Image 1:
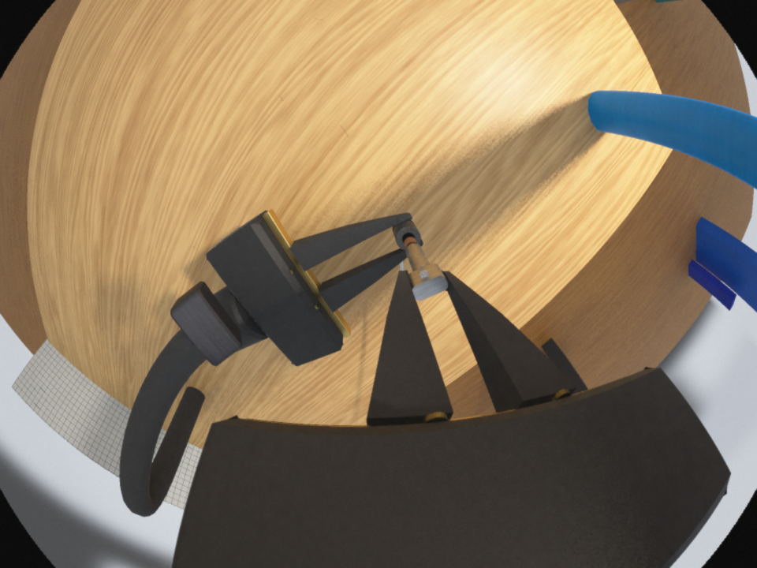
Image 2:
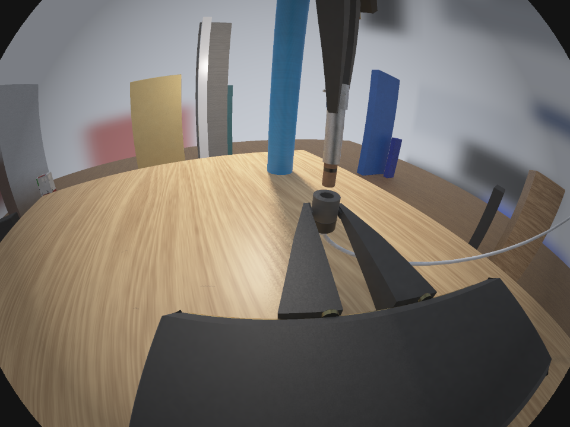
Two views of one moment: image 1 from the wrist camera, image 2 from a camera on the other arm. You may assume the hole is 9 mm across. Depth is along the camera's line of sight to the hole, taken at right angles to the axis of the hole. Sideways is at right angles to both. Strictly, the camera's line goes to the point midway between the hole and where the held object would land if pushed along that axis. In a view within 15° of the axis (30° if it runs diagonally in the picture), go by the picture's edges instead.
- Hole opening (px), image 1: [408, 239]
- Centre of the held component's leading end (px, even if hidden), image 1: [410, 242]
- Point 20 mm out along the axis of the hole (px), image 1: [413, 250]
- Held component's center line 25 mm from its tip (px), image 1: [416, 257]
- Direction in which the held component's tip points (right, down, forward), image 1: [-0.05, -0.50, 0.87]
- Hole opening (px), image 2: [327, 194]
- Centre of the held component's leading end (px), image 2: [328, 185]
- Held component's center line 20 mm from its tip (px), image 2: [332, 153]
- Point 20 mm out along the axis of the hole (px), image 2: [330, 164]
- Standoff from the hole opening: 6.6 mm
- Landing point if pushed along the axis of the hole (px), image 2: [327, 194]
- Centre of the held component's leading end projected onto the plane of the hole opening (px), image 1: [408, 239]
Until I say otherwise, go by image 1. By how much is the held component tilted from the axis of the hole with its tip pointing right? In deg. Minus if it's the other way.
0.0
